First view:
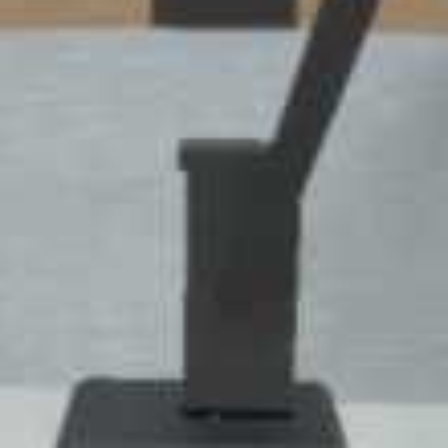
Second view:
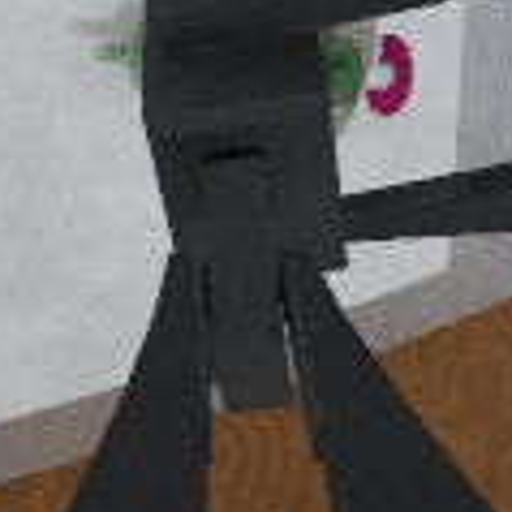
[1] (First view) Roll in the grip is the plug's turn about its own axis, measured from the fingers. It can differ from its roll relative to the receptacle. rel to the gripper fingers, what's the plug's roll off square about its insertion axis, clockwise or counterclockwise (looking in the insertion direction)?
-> counterclockwise
